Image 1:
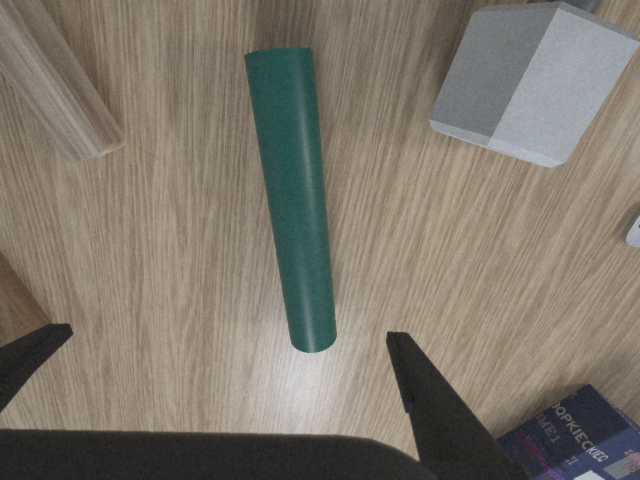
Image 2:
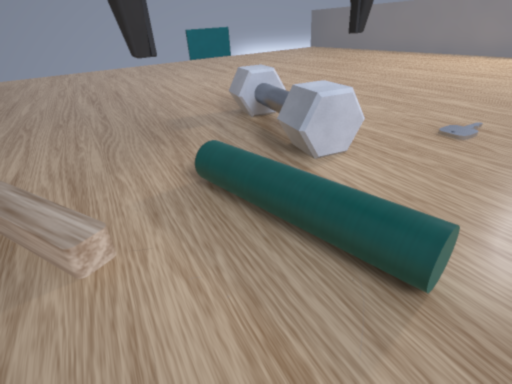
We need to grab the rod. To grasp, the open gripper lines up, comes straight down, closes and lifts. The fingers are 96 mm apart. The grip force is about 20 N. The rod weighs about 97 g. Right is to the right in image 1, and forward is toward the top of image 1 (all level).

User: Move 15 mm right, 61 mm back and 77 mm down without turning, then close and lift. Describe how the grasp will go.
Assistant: It's held firmly, and lifts cleanly.
